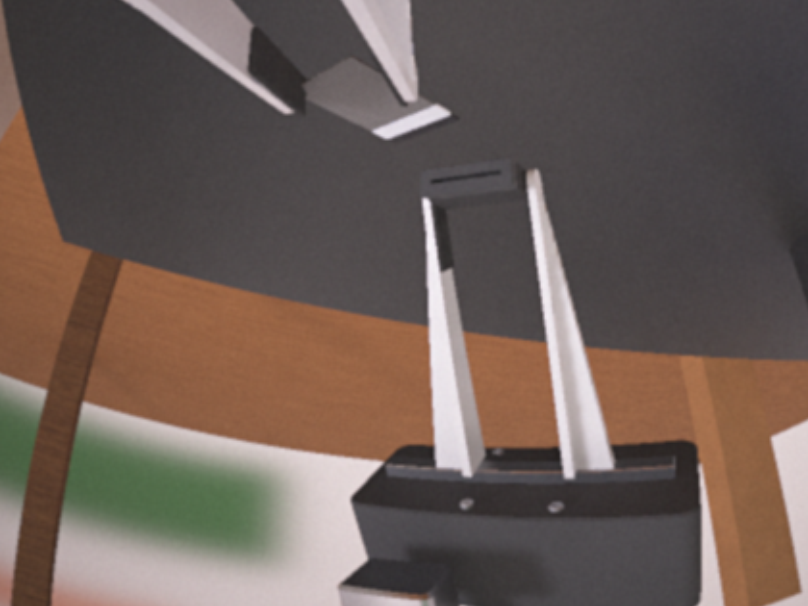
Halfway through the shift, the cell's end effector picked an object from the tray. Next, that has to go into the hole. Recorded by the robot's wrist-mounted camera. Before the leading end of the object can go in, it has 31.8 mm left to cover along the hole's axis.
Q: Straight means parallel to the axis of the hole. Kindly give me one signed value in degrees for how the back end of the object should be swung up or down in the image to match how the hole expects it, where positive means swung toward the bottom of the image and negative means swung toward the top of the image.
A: +5°
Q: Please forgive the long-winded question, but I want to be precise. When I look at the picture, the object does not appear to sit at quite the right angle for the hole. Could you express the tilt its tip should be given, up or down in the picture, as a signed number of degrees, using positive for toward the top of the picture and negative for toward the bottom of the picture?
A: +5°
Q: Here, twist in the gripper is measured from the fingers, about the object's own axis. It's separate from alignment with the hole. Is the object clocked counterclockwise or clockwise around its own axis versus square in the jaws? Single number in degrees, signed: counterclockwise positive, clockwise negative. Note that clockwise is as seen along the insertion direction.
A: -4
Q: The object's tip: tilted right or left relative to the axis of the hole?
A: right
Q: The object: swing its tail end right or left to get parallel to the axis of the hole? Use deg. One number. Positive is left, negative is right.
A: -18
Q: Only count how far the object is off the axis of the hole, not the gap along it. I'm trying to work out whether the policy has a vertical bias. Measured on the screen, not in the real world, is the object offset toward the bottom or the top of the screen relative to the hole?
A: Top
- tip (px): [426, 131]
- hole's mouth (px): [464, 176]
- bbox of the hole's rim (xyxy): [430, 169, 500, 183]
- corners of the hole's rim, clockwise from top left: [430, 179], [500, 169], [500, 173], [430, 183]
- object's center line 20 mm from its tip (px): [375, 104]
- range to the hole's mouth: 19.1 cm
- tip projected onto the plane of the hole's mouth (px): [466, 162]
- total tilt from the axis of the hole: 19°
